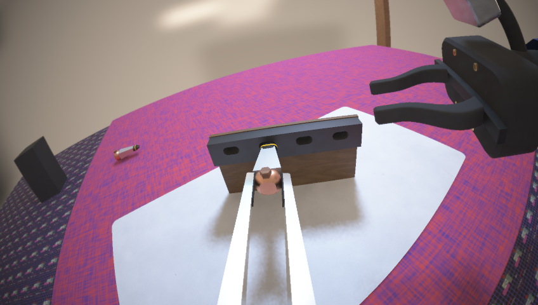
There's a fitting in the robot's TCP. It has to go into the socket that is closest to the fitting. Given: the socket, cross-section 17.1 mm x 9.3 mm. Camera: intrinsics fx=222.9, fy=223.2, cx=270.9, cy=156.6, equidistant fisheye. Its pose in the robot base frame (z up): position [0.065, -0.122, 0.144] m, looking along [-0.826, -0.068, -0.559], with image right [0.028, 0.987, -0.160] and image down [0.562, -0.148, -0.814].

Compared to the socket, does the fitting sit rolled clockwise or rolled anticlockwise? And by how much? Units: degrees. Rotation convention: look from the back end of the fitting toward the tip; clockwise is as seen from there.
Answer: 0 degrees
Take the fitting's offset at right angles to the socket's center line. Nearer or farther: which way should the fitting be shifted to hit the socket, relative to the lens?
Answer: Farther
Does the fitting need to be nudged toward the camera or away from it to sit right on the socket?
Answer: Away from it
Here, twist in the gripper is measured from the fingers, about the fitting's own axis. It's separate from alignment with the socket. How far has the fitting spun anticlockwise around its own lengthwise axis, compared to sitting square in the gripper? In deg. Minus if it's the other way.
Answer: 10
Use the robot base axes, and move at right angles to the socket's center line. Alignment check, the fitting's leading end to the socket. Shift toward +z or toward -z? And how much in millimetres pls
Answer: 1.8 mm -z
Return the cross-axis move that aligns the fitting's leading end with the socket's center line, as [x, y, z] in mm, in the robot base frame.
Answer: [-0.1, -2.1, -1.8]
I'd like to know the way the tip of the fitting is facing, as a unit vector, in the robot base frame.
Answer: [-1.00, 0.03, -0.01]
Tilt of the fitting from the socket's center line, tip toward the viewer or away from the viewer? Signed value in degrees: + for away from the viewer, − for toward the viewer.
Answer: 0
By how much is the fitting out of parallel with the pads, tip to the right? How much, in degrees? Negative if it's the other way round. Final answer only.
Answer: 0
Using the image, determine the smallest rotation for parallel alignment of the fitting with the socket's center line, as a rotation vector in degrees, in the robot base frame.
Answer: [0, 0, 0]
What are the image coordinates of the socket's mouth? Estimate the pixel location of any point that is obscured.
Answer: (267, 145)
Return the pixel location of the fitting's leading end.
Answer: (268, 144)
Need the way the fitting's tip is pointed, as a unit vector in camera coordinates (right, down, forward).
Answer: [0.00, -0.56, 0.83]
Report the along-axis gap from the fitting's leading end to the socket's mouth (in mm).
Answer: 0.9
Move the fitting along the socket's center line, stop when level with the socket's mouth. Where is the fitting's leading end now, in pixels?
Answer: (268, 143)
